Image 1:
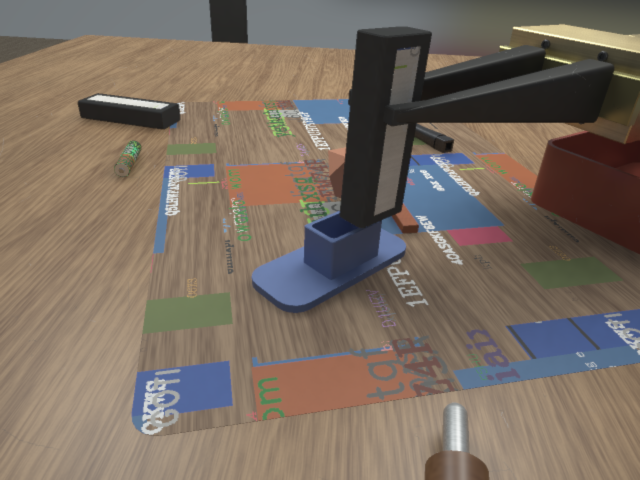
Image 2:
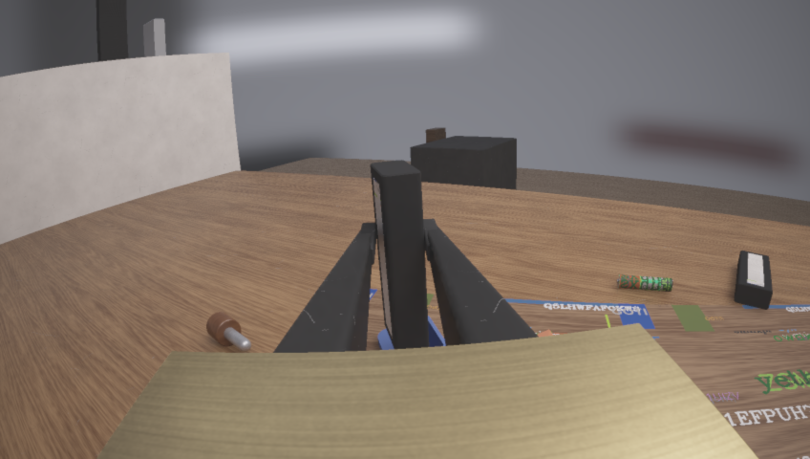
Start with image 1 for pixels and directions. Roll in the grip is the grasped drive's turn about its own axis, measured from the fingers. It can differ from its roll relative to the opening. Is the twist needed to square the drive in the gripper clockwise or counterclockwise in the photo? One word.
clockwise
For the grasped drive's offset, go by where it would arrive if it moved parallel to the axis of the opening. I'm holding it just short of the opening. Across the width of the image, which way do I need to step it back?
To the left.
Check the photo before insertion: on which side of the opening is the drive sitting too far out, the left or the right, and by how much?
The right, 12.7 mm
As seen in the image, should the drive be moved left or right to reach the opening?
Left
